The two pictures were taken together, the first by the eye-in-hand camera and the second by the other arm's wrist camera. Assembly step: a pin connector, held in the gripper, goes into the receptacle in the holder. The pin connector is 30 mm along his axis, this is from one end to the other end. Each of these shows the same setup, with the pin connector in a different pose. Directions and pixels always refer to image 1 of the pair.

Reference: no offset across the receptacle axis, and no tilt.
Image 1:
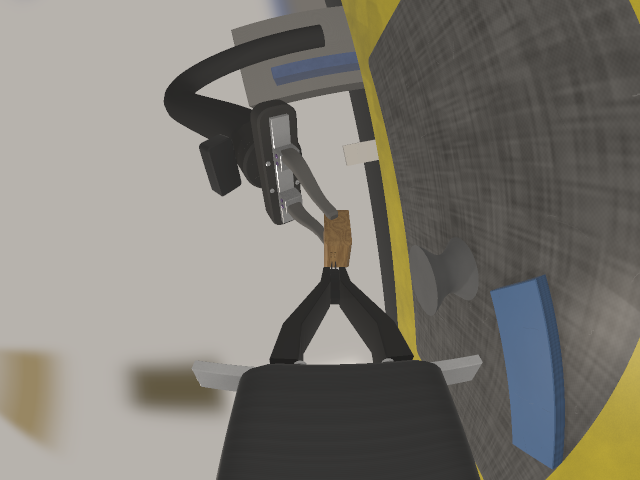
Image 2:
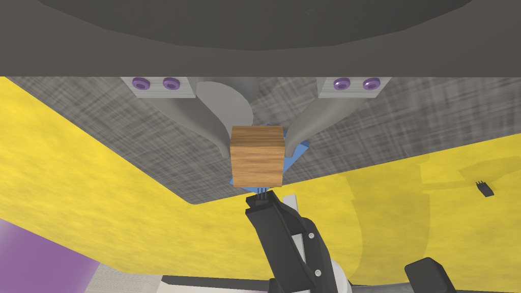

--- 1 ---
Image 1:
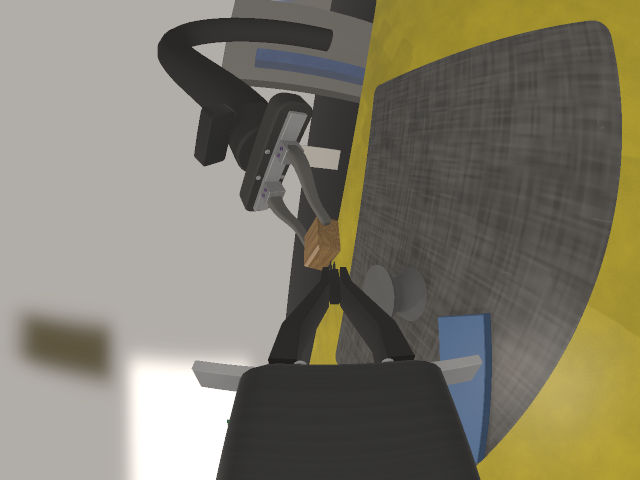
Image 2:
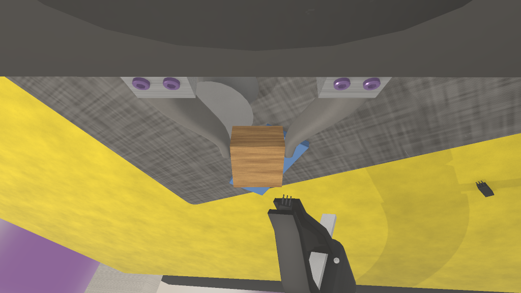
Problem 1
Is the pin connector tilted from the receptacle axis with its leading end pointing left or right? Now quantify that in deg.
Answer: left, 2.4°
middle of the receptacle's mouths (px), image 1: [319, 257]
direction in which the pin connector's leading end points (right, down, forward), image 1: [-0.06, -0.77, 0.63]

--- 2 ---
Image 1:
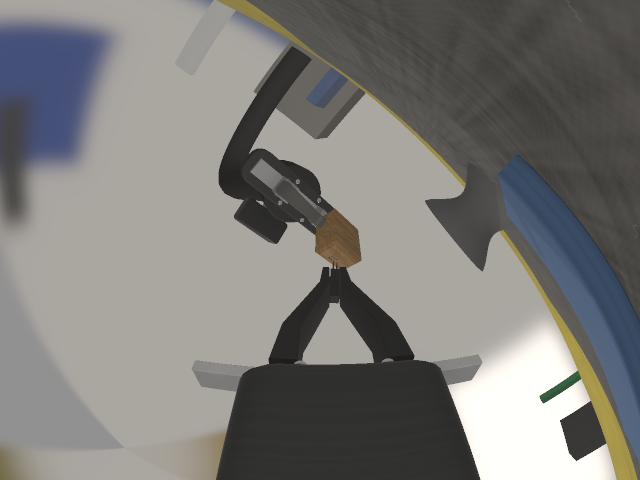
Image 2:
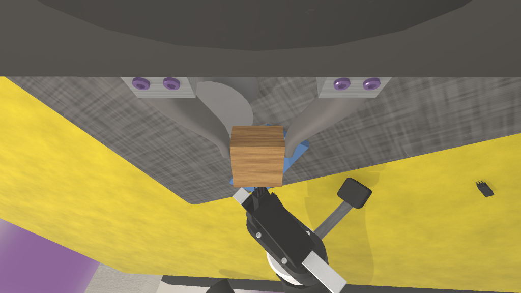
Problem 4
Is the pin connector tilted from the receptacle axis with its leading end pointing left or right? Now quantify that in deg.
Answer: right, 1.9°
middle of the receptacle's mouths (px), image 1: [333, 258]
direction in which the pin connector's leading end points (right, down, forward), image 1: [0.05, -0.68, 0.73]
